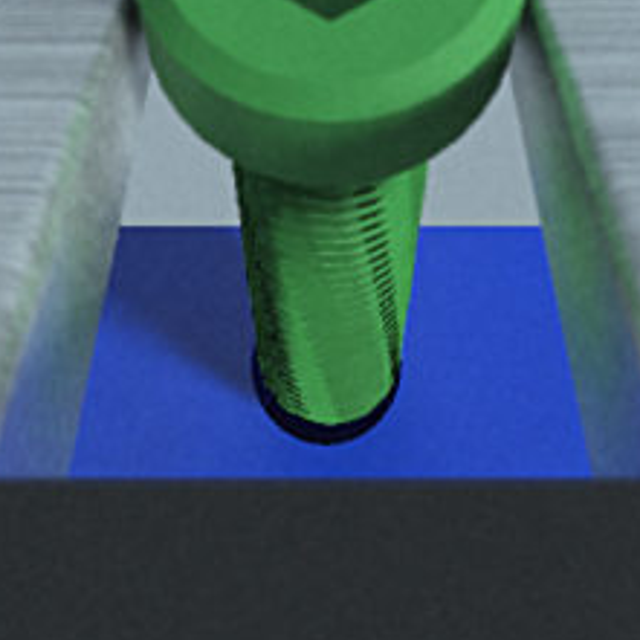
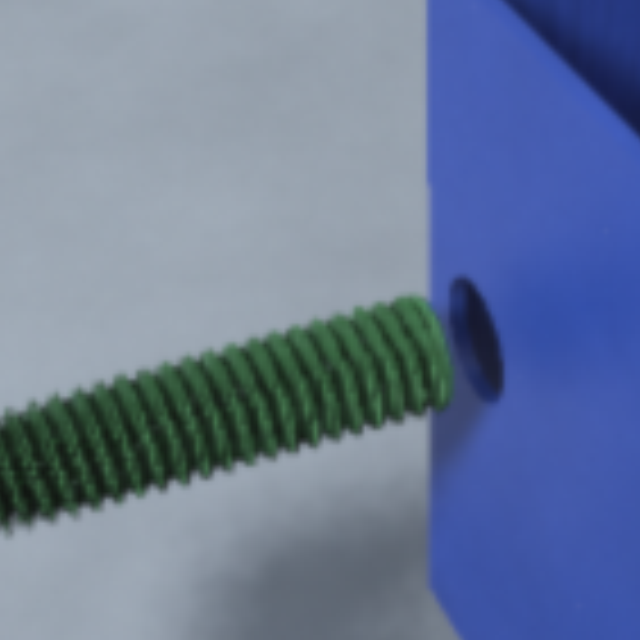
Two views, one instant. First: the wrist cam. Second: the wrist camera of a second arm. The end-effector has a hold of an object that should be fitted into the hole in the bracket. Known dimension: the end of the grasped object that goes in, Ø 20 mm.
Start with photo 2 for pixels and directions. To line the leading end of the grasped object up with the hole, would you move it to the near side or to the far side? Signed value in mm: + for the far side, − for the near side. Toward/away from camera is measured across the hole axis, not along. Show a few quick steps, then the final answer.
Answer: Photo 2: tip at (431, 351), hole at (475, 340)
Photo 1: tip at (329, 348), hole at (326, 361)
Let g be the gap along the axis, d the offset away from photo 2's camera, and s the offset downward in photo 2
s ≈ -0.3 mm
In photo 2 it looks 7.3 mm out along the axis: 0.94 g + 0.34 d = 7.3
In photo 1 it looks 0.5 mm across the axis (right is positive): -0.66 d - 0.75 s = 0.5
Solving: g = 7.9 mm, d = -0.4 mm
Answer: 0.4

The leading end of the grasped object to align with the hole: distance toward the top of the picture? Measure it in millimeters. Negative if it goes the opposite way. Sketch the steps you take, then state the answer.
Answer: Tip at (431, 351), hole at (475, 340)
Gap along the axis ≈ 7.9 mm
Pushed straight in, it lands at (476, 338)
Its miss has a component of 1.6 px toward the top of the picture
Scale that way ≈ 6.23 px/mm
Offset = 1.6 / 6.23 = 0.3 mm
Answer: -0.3

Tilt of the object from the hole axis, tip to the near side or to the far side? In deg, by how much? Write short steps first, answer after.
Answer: If it were straight, the object would be seen about 72° from end-on
It's seen about 72° from end-on
Its rear end leans 72 - 72 = 0°
Answer: 0°
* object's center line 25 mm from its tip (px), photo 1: (330, 293)
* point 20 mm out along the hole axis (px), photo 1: (325, 321)
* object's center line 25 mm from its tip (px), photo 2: (285, 392)
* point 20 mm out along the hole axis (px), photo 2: (361, 372)
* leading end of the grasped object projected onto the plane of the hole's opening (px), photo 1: (329, 363)
